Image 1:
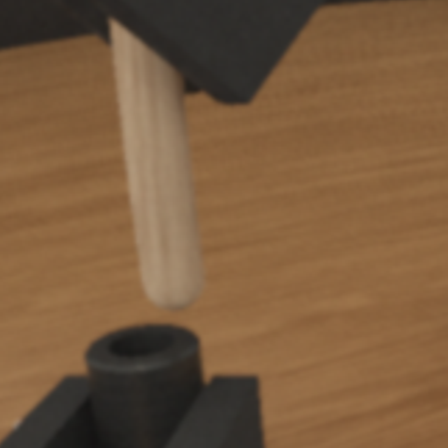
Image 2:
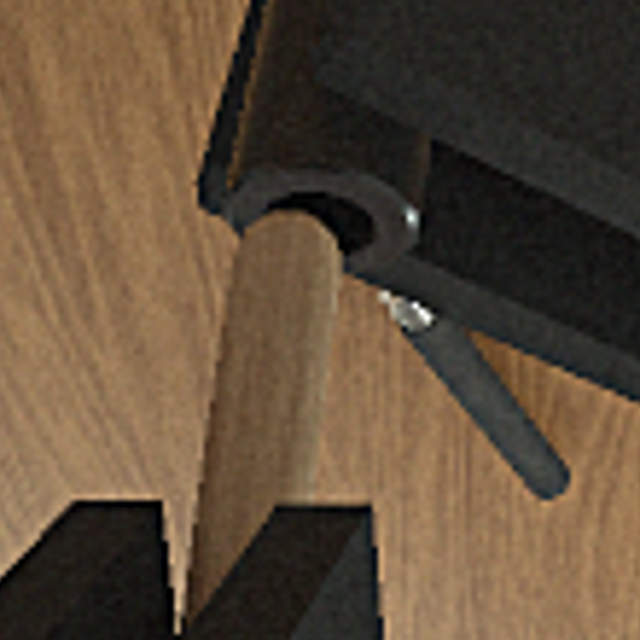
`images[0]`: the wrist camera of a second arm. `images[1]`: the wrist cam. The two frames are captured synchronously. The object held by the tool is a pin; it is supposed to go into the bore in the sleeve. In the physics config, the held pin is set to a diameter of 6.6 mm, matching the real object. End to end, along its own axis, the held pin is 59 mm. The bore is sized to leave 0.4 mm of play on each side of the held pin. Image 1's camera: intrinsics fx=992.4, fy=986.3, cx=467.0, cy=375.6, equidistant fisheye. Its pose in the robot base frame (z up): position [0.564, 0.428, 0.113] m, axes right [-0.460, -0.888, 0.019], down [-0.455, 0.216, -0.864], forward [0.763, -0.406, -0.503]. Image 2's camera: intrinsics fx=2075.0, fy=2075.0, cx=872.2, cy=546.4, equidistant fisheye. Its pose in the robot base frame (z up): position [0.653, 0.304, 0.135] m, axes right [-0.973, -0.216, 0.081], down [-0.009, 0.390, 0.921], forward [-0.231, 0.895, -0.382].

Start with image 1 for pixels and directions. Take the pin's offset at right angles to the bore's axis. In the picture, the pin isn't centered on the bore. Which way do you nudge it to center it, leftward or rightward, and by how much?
Leftward, 4.3 mm

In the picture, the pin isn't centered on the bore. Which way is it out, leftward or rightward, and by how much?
Rightward, 4.3 mm
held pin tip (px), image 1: (178, 307)

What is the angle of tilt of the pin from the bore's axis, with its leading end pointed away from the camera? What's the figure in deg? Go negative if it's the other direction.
2
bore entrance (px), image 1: (141, 343)
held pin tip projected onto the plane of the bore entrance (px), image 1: (180, 332)
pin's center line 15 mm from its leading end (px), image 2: (262, 443)
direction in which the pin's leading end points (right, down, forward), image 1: [0.02, 0.90, 0.44]
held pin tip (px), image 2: (293, 220)
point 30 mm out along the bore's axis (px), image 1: (111, 58)
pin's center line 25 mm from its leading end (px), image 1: (149, 75)
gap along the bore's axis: 2.8 mm

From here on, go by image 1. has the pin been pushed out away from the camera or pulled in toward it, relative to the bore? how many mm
pushed out away from the camera, 1.8 mm

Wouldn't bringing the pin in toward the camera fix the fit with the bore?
Yes
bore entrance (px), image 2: (319, 224)
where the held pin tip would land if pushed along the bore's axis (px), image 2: (300, 181)
